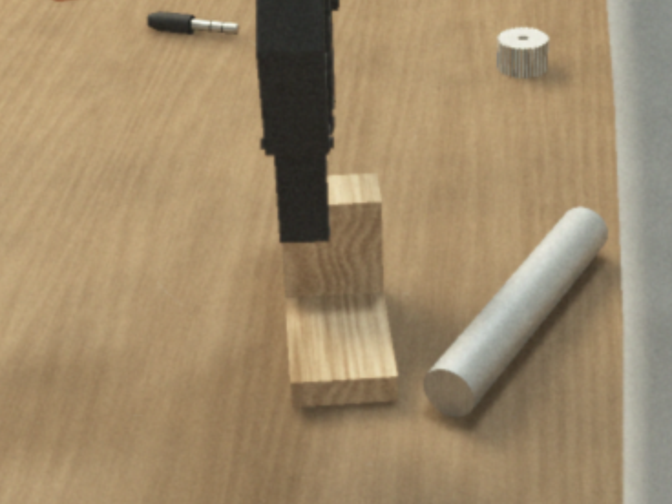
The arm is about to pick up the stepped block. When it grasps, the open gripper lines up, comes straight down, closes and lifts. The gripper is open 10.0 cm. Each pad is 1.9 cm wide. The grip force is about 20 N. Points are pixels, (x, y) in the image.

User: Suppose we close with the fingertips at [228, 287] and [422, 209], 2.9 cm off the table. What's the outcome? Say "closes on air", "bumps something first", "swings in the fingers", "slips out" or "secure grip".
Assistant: secure grip
